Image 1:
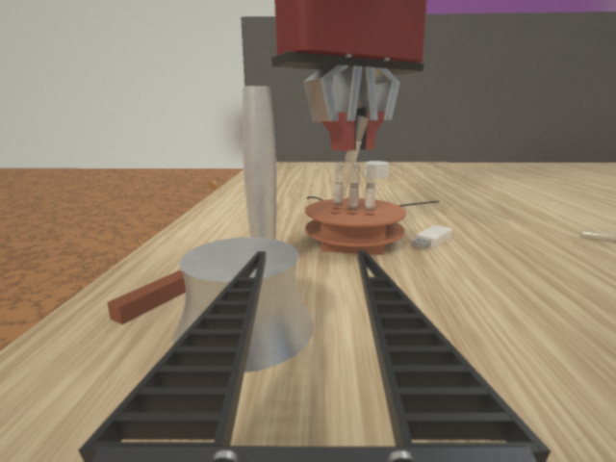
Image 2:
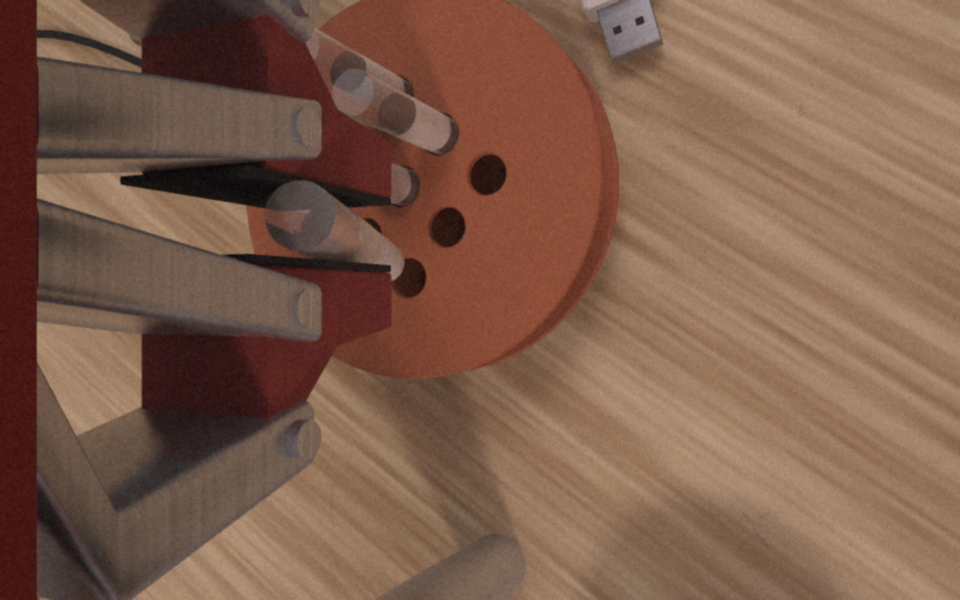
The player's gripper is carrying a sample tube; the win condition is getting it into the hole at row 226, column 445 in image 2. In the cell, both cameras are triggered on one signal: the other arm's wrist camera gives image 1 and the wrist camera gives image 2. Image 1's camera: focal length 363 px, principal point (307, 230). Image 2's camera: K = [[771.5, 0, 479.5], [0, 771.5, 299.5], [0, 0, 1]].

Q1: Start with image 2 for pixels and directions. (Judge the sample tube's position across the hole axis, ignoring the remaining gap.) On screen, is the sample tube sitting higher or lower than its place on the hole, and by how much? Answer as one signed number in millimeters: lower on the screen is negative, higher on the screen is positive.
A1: -9 mm
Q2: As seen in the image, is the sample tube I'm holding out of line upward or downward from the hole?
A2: downward
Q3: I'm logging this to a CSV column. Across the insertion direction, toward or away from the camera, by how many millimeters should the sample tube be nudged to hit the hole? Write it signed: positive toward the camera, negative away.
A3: 5
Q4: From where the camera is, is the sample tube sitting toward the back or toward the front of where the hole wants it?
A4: back
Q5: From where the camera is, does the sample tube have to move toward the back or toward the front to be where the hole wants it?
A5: front
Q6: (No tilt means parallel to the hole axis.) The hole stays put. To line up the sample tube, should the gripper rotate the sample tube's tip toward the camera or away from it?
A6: Rotate the tip 19° toward the camera.
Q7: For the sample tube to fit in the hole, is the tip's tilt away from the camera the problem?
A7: Yes
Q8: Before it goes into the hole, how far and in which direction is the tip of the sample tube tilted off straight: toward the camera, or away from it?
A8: 19° away from the camera
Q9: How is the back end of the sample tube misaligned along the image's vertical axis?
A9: Tilted up
